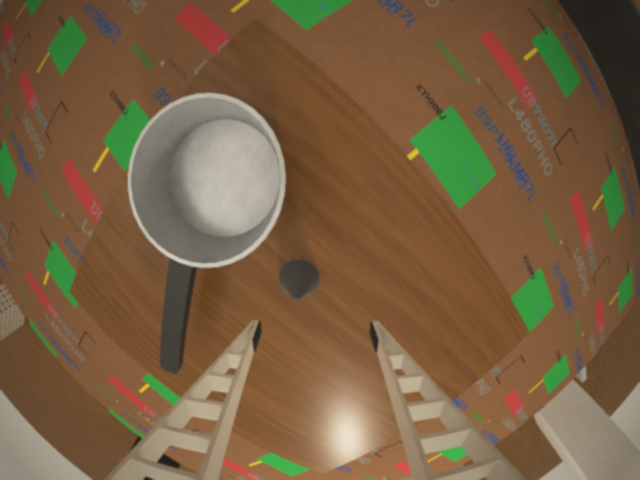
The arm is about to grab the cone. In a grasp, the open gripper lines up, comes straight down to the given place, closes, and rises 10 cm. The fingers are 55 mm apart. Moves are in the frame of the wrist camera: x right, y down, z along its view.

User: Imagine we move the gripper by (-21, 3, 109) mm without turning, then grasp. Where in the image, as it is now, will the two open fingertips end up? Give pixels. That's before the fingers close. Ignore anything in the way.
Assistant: (263, 291) and (324, 292)

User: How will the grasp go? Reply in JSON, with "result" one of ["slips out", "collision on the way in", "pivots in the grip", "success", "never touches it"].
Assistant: {"result": "success"}

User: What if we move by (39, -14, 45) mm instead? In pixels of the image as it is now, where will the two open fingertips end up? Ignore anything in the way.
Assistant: (334, 286) and (414, 285)

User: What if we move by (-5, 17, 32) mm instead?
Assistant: (265, 336) and (351, 337)
